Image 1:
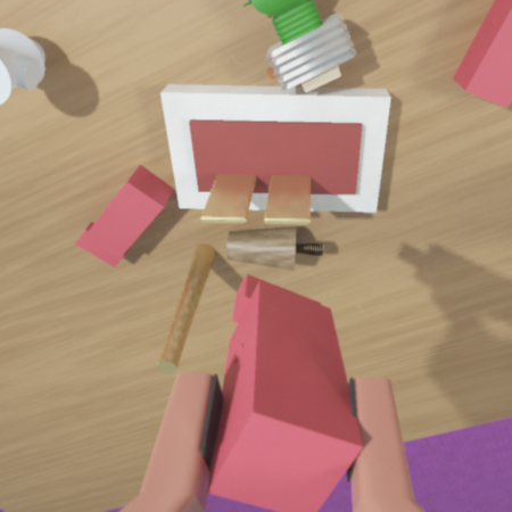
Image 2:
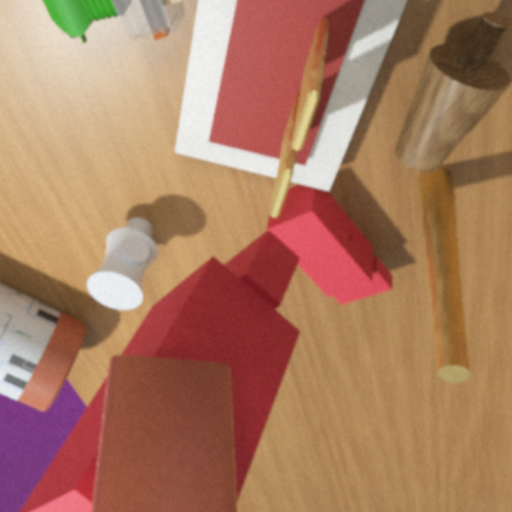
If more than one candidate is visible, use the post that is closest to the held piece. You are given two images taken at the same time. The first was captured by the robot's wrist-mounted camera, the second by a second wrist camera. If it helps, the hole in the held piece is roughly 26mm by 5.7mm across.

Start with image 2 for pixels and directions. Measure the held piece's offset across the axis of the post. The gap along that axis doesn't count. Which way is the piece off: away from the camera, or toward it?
toward
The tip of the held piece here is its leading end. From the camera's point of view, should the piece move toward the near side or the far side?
Toward the far side.
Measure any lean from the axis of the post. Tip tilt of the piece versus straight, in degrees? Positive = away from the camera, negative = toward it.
+6°
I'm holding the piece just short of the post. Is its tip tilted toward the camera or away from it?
Away from the camera.
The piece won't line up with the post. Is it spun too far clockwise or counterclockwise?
It's spun 26° too far clockwise.
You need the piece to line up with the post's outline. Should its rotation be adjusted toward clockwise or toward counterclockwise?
It should be adjusted toward counterclockwise.
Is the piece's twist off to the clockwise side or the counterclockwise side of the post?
clockwise
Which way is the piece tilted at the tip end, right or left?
Right
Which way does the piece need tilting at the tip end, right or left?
Left
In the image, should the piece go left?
No
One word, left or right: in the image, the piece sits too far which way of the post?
left
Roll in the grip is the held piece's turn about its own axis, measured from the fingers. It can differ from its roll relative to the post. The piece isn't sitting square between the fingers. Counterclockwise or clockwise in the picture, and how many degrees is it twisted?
Clockwise, 25°
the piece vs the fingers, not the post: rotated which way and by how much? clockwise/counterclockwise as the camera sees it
clockwise, 25°
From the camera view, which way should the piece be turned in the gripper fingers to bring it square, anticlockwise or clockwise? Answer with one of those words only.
anticlockwise
